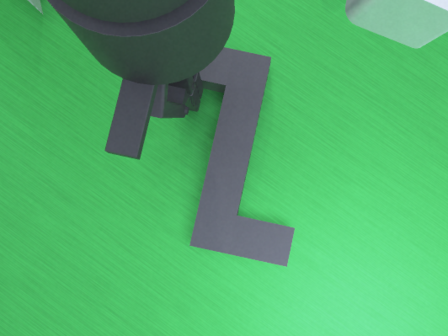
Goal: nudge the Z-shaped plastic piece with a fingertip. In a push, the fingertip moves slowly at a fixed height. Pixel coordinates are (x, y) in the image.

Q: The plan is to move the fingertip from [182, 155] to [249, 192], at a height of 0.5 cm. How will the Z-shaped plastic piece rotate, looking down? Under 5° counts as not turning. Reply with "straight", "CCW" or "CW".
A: CCW
